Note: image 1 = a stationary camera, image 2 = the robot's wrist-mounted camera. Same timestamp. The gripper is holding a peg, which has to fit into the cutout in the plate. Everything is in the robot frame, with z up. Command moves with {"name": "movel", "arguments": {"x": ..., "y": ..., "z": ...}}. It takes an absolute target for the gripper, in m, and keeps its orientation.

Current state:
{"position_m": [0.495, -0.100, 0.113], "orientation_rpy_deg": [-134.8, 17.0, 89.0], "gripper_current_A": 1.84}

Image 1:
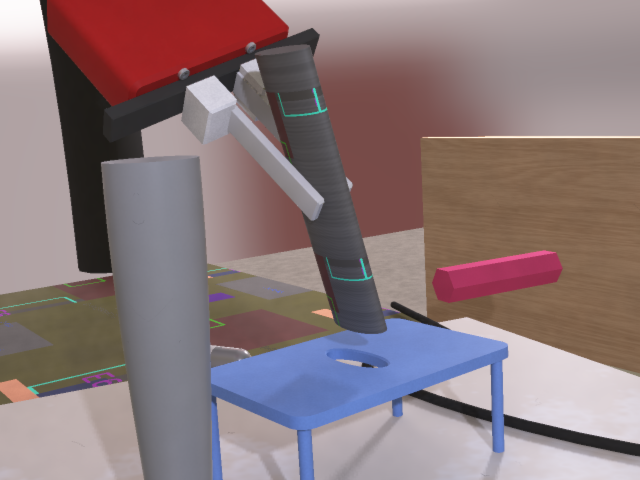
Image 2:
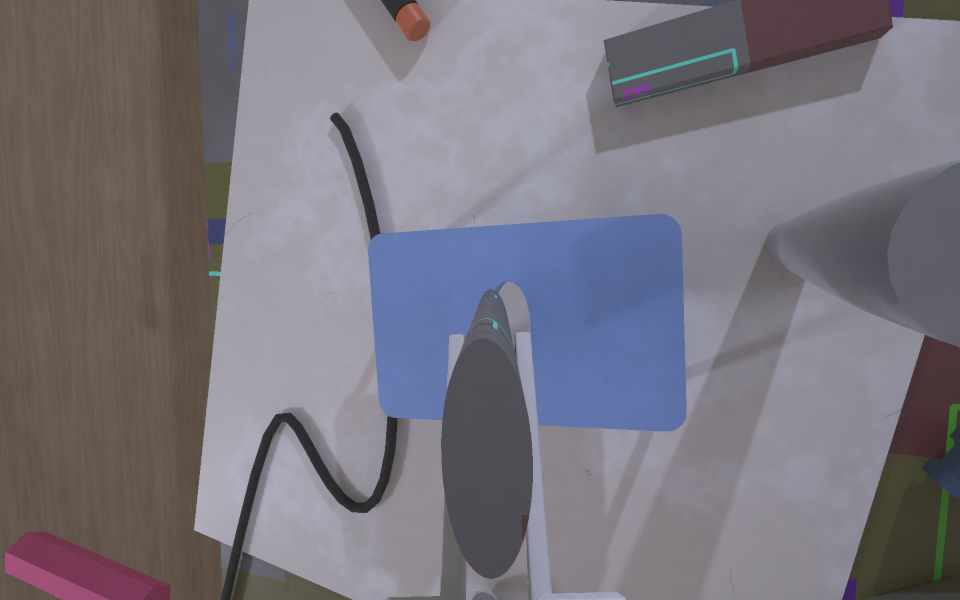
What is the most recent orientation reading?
[-134.8, 17.0, 89.0]
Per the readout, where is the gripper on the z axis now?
0.113
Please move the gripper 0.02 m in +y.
{"name": "movel", "arguments": {"x": 0.495, "y": -0.080, "z": 0.113}}
